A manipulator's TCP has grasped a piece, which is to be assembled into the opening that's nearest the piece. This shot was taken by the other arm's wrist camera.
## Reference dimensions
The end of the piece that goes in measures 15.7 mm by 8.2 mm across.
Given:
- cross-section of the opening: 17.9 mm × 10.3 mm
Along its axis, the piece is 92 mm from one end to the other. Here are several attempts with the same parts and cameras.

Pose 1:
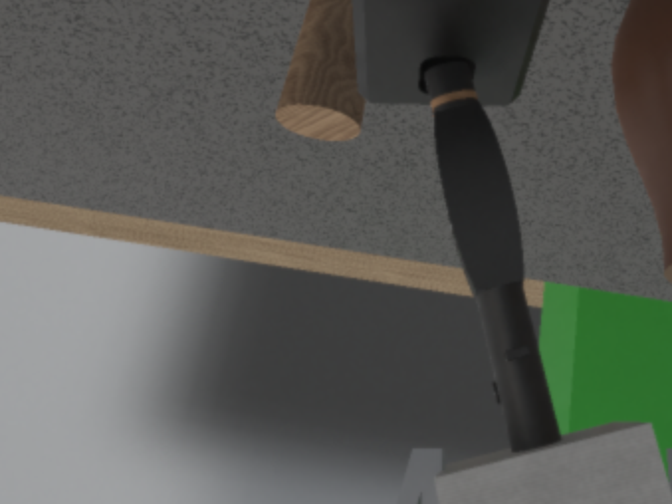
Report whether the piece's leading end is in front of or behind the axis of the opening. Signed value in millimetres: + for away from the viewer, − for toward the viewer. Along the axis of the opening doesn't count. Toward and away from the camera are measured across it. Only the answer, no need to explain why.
-4.9
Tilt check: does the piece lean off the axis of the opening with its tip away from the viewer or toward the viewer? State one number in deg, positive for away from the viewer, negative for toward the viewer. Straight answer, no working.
-4.6
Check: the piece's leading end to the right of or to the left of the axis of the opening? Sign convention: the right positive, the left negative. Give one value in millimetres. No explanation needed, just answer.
0.2
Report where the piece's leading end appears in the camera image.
(447, 77)
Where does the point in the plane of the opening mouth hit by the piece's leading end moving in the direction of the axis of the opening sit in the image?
(447, 65)

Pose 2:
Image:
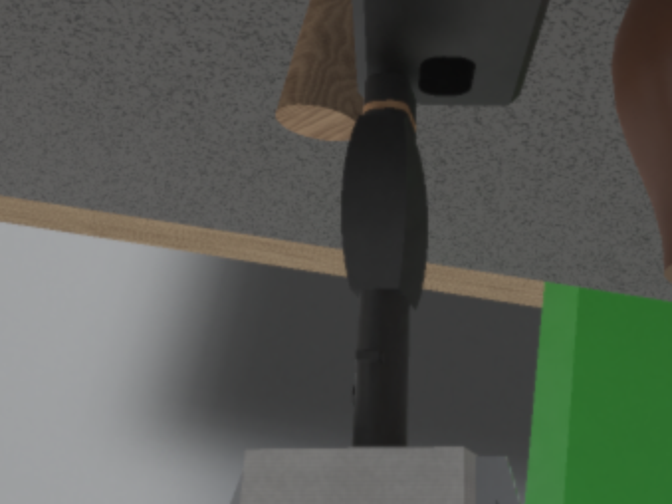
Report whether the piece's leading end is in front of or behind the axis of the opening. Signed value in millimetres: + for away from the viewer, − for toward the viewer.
1.7
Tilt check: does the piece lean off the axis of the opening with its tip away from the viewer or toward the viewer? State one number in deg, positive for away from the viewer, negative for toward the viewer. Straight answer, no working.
0.0
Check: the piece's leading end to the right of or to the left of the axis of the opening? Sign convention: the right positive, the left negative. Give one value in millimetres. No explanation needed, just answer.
-10.3
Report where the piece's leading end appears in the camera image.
(391, 89)
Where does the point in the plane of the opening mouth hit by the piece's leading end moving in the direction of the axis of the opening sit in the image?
(391, 80)

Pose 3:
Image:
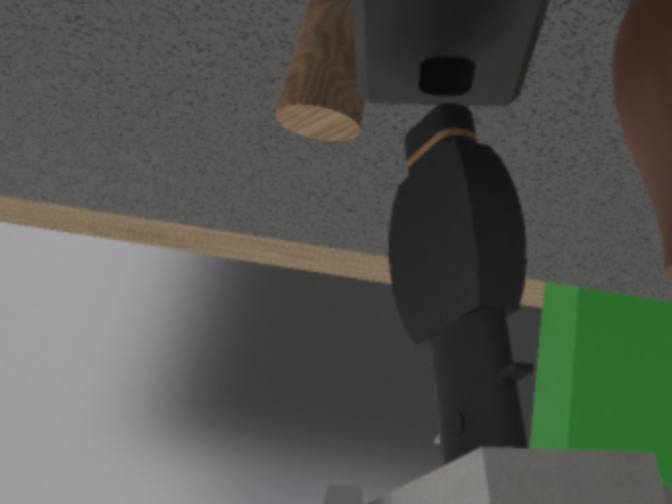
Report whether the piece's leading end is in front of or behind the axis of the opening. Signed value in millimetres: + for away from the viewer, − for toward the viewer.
4.3
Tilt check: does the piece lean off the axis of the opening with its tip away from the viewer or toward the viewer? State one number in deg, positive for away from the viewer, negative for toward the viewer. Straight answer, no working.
9.5
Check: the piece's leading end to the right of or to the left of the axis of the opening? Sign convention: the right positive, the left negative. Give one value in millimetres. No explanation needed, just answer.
-1.6
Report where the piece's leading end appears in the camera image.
(437, 124)
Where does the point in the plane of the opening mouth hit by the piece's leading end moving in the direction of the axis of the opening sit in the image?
(437, 86)

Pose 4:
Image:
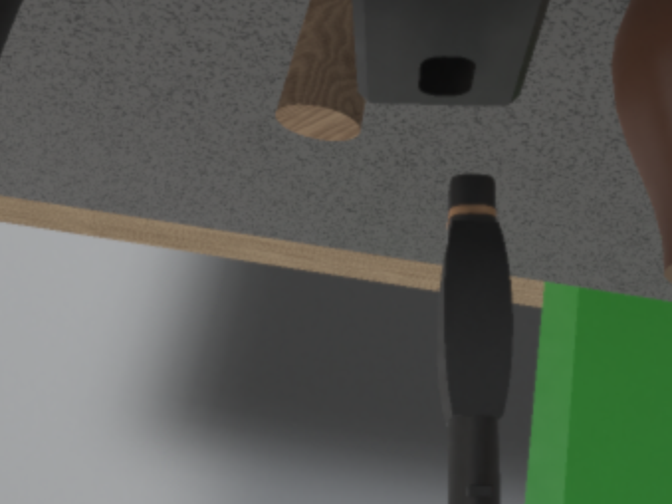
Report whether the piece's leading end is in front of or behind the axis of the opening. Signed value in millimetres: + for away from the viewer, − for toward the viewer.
3.9
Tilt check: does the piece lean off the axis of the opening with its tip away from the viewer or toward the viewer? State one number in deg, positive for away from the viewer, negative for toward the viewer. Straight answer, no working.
0.0
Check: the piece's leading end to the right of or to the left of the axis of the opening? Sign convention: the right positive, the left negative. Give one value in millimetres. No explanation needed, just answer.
4.4
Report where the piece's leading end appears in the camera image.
(470, 187)
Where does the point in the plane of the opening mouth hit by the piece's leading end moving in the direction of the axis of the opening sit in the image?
(469, 85)

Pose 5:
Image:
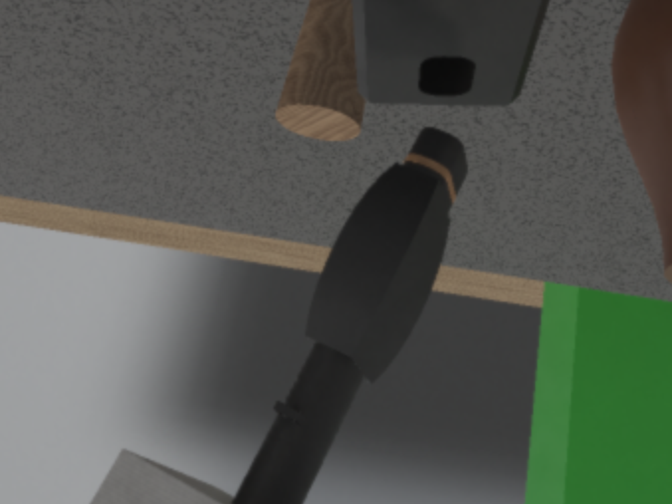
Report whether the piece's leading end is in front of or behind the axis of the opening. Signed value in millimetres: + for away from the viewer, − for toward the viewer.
-5.1
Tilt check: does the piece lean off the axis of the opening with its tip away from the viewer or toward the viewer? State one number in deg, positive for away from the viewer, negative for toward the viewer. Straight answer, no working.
2.2
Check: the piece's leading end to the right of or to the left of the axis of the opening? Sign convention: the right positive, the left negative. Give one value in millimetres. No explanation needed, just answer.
0.0
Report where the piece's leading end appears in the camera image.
(446, 149)
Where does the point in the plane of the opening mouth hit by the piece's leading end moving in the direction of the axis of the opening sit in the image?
(446, 65)
